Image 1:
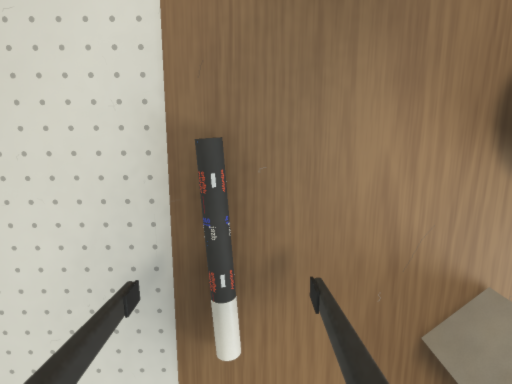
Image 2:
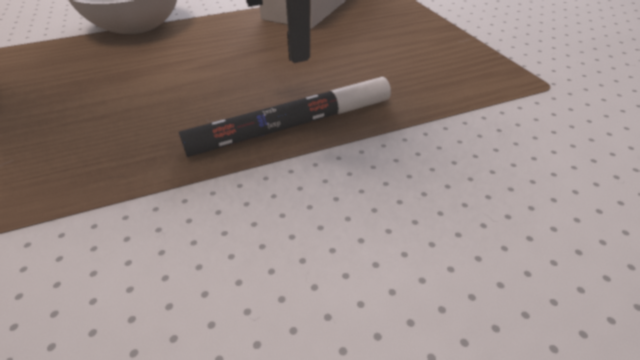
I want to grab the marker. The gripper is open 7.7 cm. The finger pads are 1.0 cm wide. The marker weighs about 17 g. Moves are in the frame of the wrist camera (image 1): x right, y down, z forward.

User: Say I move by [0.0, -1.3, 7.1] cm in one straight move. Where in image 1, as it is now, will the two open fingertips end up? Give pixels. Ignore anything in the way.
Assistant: [177, 237] and [291, 235]

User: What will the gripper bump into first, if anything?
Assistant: The table

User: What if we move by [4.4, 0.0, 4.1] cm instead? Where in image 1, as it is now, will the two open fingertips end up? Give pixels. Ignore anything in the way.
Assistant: [240, 268] and [372, 265]

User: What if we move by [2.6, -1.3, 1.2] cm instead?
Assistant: [202, 254] and [358, 252]
